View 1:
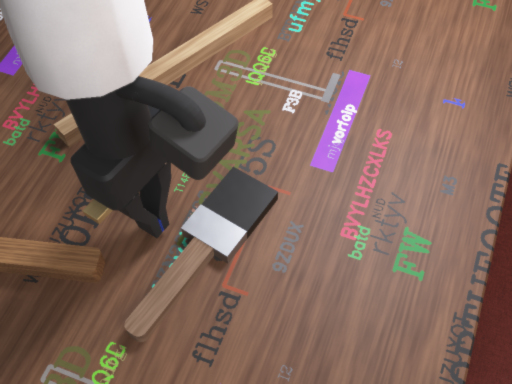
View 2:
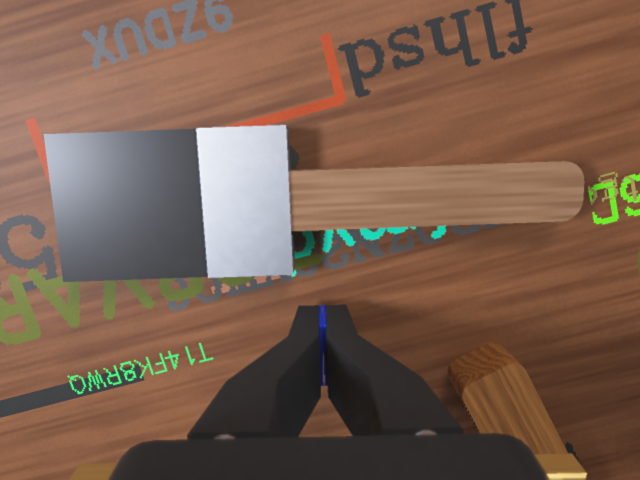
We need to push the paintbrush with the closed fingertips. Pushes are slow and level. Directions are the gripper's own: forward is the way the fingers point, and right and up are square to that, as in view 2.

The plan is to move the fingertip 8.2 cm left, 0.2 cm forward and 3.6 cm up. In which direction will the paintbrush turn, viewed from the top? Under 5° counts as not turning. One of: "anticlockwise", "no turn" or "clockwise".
clockwise

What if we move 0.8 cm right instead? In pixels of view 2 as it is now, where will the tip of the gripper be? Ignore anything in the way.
[348, 332]

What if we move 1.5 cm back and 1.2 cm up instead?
[322, 315]

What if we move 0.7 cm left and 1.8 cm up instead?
[298, 281]
